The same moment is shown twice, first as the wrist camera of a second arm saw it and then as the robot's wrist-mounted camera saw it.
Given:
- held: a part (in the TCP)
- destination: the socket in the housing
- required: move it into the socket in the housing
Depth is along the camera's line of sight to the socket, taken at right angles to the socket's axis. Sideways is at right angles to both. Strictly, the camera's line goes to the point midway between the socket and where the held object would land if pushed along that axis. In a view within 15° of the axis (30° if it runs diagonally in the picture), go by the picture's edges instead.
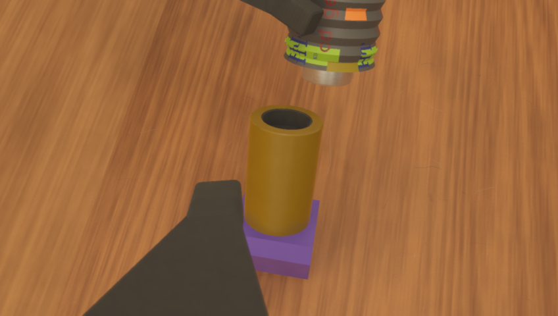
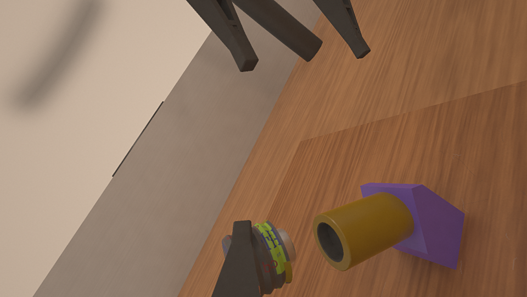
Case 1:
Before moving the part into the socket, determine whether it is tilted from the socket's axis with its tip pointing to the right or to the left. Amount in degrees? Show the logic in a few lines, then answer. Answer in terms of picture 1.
Tip at (326, 78)
20 mm back along its center line: (334, 20)
If it were straight, that would be at (334, 21)
The difference has a component of 0.7 px to the left
At about 3.01 px/mm, that's 0.7 / 3.01 = 0.2 mm
Its rear end leans asin(0.2 / 20) = 1° that way, so its tip points to the right
=> right, 1 degree
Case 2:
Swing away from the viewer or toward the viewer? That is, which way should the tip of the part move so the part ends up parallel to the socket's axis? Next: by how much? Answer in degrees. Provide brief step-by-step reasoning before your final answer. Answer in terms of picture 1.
If it were straight, the part would be seen about 72° from end-on
It's seen about 74° from end-on
Its rear end leans 74 - 72 = 2° away from the viewer, so its tip points toward the viewer
=> away, 2 degrees
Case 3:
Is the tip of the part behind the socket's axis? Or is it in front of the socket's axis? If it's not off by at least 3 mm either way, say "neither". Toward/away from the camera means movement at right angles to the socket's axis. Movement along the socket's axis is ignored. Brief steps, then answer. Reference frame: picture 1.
Picture 1: tip at (326, 78), socket at (286, 118)
Picture 2: tip at (286, 244), socket at (329, 241)
Let g be the gap along the axis, d the offset away from picture 1's camera, and s the offset to the right in picture 1
s ≈ 12.6 mm
In picture 1 it looks 15.3 mm out along the axis: 0.92 g + 0.4 d - 0.02 s = 15.3
In picture 2 it looks -6.7 mm across the axis (down is positive): 0.91 d - 0.41 s = -6.7
Solving: g = 17.6 mm, d = -1.7 mm
=> neither
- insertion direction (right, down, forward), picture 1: [-0.09, 0.88, 0.47]
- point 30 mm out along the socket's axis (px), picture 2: (276, 264)
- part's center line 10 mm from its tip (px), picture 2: (270, 252)
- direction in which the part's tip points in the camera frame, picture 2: [0.89, -0.22, 0.39]
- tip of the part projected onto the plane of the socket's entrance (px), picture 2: (314, 233)
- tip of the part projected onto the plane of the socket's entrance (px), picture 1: (320, 124)
